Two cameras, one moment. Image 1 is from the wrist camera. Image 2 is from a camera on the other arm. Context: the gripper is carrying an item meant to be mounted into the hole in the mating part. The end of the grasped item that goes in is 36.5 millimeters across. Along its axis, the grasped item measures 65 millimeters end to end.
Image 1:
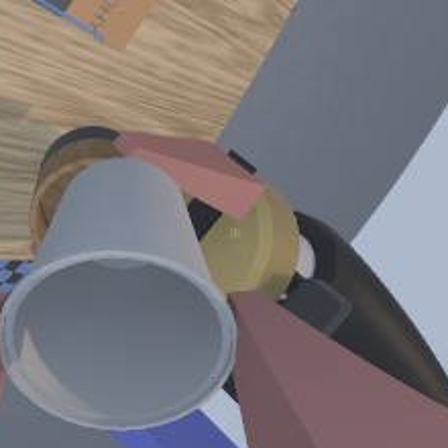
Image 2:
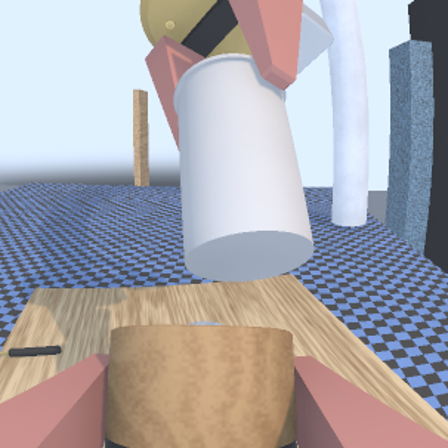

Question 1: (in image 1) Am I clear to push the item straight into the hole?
No. Tilt the item's back end 5.6° to the right, pivoting on its tip. Shift the item 8.1 mm to the left and 10.5 mm further from the camera. Then guide it straight in.
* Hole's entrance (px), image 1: x=97, y=222
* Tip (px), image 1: x=122, y=216
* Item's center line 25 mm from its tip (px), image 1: x=121, y=254
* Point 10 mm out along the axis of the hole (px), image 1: x=98, y=234
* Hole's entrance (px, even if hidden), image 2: x=201, y=337
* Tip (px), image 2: x=249, y=260
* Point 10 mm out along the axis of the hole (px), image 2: x=202, y=300
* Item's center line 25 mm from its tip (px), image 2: x=241, y=186
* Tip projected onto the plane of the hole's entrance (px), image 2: x=252, y=337
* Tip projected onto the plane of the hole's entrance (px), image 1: x=117, y=191
